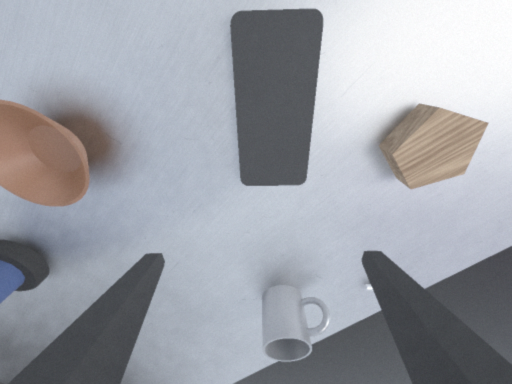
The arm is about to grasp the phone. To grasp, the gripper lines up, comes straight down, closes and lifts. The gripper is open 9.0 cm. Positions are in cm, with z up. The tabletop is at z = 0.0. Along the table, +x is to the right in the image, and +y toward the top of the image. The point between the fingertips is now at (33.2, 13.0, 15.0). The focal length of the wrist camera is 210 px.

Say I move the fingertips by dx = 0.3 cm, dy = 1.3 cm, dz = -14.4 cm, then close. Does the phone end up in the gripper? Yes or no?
No

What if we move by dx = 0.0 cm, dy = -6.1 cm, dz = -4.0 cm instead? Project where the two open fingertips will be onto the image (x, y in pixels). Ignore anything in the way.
(201, 274) and (319, 273)

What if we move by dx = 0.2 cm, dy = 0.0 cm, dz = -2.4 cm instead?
(184, 224) and (348, 222)

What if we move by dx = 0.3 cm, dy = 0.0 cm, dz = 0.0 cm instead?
(169, 257) and (368, 255)

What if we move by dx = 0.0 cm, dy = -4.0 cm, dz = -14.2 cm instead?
(220, 186) and (299, 185)

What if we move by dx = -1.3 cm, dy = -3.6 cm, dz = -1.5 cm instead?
(165, 280) and (315, 278)

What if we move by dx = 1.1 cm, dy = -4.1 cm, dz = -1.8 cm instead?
(205, 281) and (351, 280)
